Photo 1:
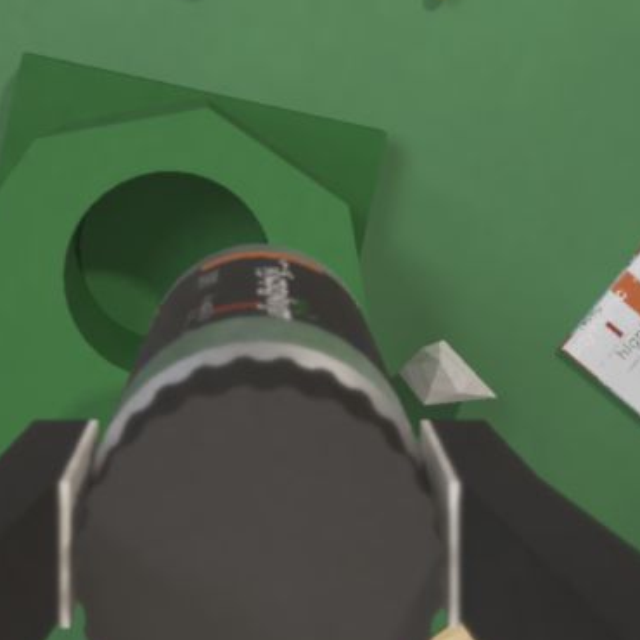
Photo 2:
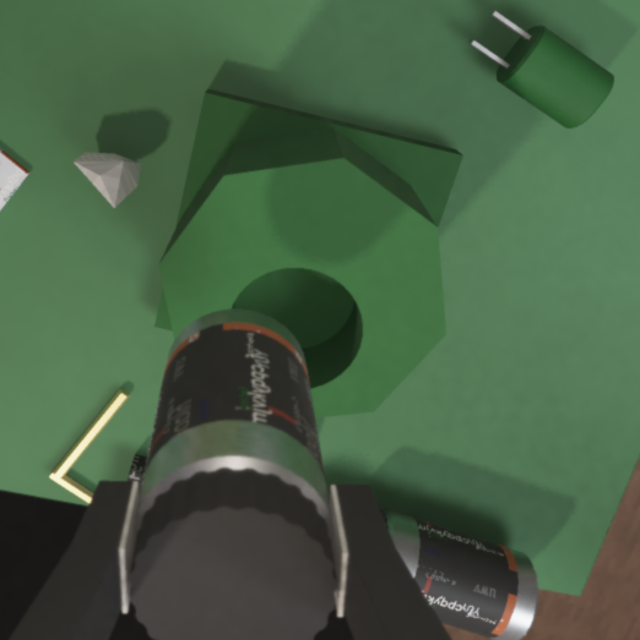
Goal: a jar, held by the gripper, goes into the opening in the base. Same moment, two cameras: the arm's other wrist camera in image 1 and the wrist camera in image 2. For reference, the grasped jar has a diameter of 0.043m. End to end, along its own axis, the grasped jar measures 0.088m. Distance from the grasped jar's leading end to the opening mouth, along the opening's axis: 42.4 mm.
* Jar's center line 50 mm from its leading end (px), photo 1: (259, 445)
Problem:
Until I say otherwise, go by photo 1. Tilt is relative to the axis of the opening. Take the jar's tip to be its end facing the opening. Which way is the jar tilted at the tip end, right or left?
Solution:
Right
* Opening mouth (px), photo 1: (169, 275)
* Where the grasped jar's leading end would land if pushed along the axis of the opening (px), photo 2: (243, 313)
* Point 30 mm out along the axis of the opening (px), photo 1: (164, 306)
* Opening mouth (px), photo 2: (294, 330)
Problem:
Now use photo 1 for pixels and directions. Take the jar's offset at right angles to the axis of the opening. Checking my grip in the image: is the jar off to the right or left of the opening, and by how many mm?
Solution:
Right, 18.7 mm
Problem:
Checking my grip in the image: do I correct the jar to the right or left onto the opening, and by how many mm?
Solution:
Left, 18.7 mm
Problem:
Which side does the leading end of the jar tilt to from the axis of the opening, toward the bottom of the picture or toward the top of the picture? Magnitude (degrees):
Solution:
Down, 1°
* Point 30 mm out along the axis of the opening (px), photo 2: (295, 370)
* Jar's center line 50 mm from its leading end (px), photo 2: (234, 470)
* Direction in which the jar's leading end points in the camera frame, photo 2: [0.01, -0.35, 0.94]
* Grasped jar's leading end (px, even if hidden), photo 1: (259, 352)
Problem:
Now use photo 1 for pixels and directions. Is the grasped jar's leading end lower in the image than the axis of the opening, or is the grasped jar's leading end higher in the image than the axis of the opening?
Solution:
Lower
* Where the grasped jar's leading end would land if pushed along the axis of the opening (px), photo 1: (248, 300)
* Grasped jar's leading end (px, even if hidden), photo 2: (235, 369)
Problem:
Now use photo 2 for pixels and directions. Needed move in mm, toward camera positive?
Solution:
-5.8 mm
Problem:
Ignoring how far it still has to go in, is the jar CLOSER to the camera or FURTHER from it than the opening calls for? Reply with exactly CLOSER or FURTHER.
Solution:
CLOSER
